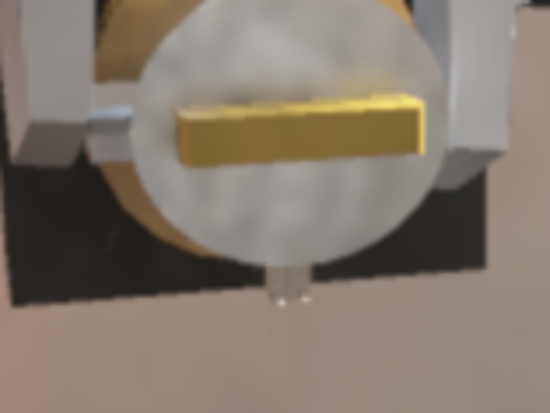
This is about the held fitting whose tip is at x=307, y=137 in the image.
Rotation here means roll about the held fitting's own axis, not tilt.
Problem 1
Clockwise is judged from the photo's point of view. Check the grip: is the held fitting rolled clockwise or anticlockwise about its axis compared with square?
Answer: Anticlockwise
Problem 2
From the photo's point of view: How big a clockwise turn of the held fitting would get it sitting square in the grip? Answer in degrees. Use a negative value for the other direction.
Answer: 8
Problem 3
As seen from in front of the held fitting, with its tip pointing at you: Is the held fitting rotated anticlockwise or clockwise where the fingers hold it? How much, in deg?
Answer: 8 degrees anticlockwise
